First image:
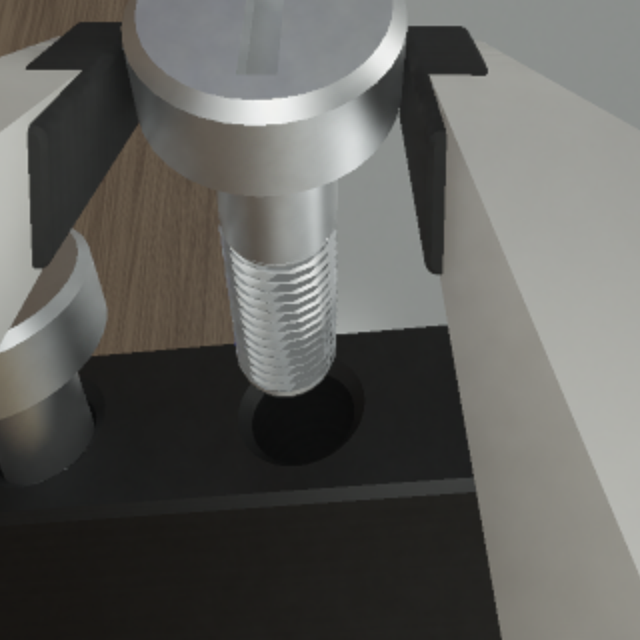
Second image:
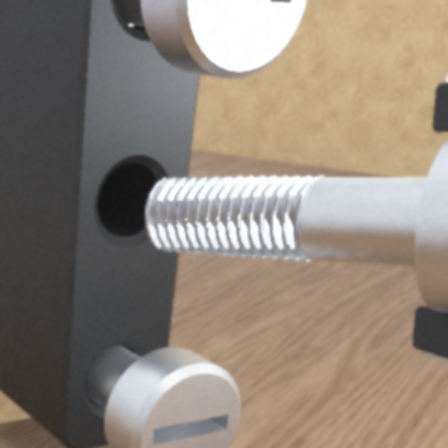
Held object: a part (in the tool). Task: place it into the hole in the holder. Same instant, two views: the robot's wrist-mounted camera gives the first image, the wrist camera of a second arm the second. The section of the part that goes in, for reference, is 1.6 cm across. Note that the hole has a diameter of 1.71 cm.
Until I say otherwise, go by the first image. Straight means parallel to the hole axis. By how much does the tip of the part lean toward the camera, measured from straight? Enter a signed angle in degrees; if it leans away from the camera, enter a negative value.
-19.7°
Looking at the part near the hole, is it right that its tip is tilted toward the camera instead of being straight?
No
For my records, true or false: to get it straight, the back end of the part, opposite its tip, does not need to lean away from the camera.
False
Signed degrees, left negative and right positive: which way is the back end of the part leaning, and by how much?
+4.2°
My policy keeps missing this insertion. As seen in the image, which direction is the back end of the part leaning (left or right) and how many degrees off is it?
Right, 4.2 degrees
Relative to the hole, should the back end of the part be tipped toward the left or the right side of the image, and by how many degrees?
Toward the left side, 4.2 degrees
